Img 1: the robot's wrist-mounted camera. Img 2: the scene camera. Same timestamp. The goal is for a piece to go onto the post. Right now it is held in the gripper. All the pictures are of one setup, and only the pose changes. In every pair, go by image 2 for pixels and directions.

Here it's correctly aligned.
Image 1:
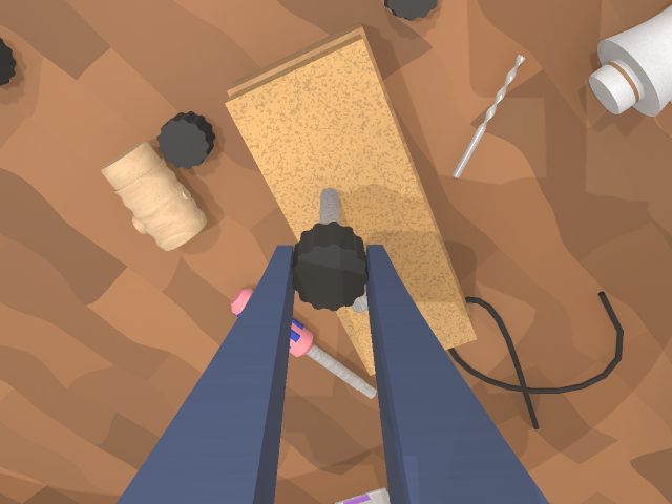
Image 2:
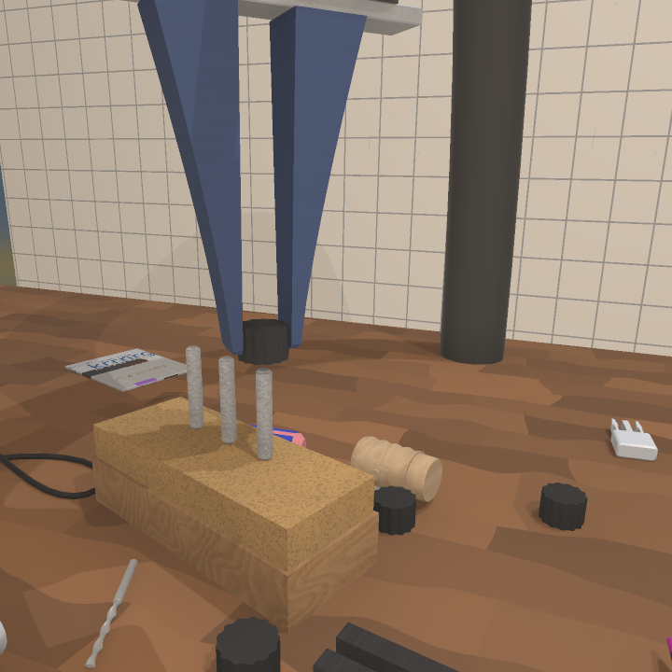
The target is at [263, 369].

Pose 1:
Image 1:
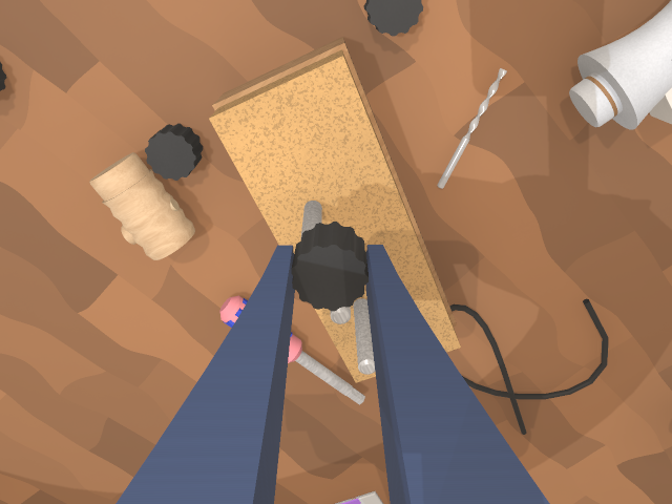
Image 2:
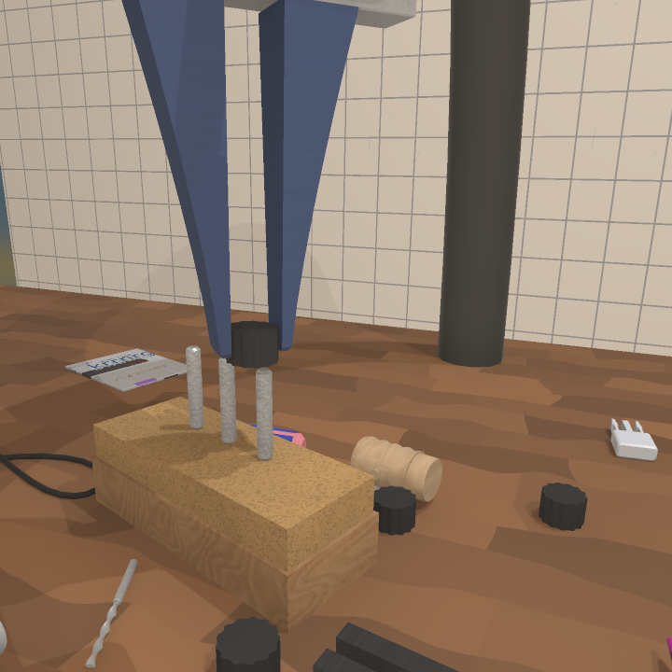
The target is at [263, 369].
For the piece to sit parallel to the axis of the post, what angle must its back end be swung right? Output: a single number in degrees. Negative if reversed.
-2

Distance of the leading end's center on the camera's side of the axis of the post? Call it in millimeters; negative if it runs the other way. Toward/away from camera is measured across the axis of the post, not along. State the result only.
6.9

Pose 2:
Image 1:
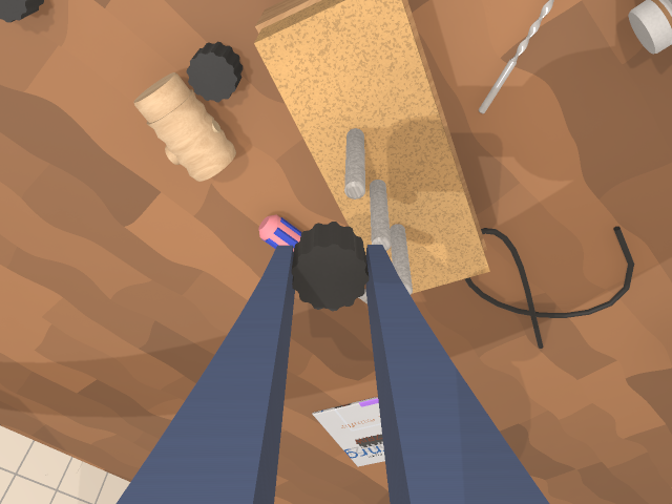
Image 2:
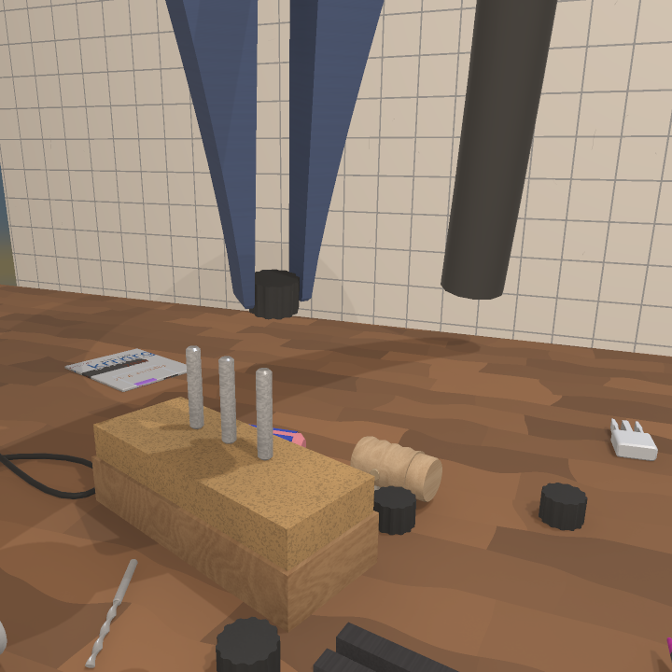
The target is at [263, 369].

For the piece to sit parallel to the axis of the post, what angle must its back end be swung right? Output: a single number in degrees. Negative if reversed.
-1

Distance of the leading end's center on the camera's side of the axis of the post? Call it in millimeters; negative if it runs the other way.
-8.0

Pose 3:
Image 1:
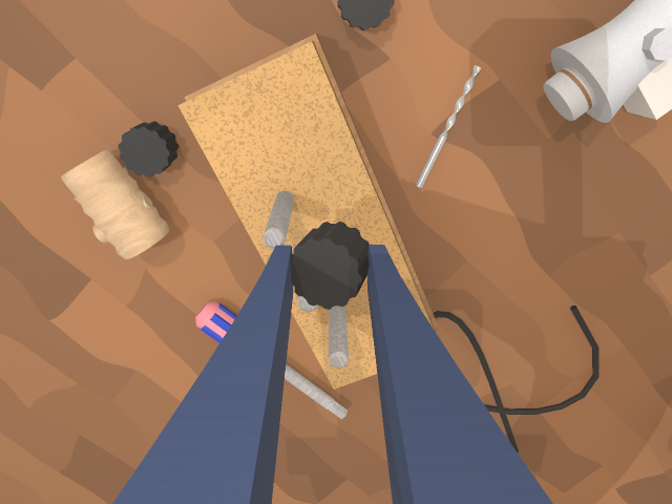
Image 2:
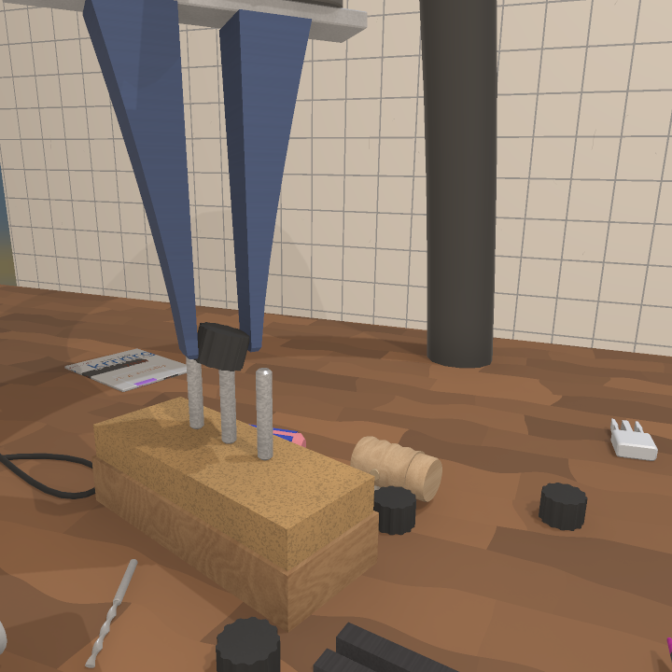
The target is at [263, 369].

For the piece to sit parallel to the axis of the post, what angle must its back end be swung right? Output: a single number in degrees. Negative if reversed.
-16

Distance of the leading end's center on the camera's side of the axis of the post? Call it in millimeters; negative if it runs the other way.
2.3
